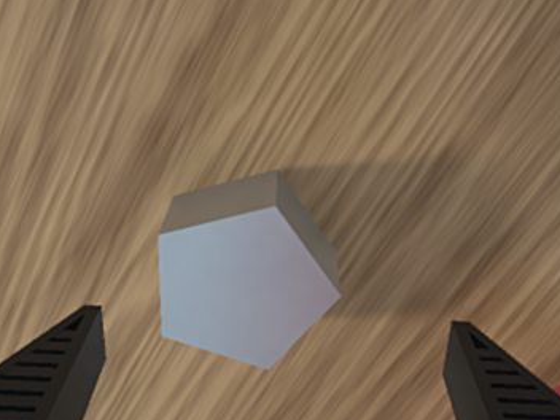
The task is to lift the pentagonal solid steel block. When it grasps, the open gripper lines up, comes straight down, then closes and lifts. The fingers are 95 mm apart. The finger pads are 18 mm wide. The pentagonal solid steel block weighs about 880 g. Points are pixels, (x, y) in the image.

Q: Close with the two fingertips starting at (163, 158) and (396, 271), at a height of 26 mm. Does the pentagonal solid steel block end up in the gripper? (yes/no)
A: no
